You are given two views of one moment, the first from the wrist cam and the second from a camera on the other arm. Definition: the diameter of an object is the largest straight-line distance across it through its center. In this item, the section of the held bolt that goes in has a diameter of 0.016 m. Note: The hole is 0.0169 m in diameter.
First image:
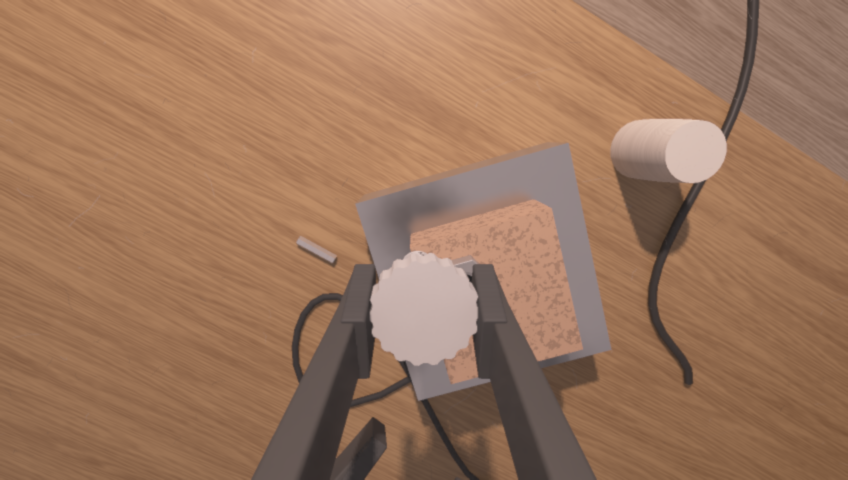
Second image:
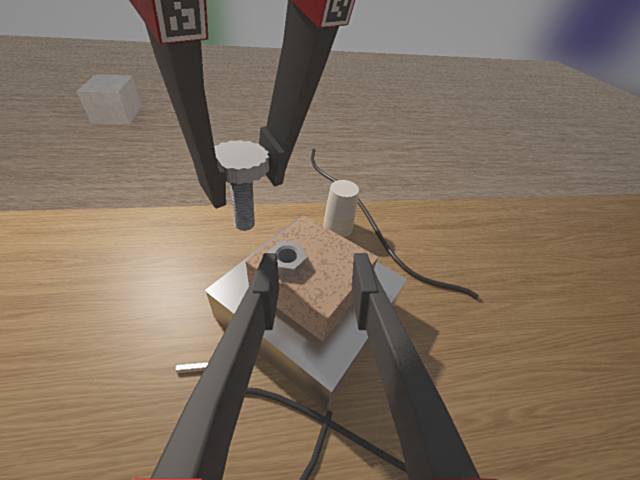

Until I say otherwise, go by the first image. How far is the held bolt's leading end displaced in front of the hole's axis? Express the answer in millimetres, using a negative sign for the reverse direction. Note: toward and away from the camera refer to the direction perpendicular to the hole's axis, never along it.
26.7
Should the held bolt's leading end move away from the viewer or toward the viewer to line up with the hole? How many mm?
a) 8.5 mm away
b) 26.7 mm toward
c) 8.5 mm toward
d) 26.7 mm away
d
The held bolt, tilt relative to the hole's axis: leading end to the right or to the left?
Left
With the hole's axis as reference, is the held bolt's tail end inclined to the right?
Yes
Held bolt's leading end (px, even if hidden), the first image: [417, 266]
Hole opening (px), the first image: [464, 289]
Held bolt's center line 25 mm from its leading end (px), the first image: [420, 282]
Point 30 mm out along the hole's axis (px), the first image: [470, 309]
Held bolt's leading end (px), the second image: [244, 224]
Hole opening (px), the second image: [287, 254]
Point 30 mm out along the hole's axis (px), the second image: [287, 228]
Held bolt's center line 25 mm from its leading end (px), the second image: [242, 199]
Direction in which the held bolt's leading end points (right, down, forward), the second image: [-0.10, 0.73, 0.68]
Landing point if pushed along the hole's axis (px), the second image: [248, 250]
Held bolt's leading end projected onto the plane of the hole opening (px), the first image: [417, 250]
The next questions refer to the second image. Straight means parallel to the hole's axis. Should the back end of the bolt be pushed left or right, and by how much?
Left, 2°
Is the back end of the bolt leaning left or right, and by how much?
Right, 2°
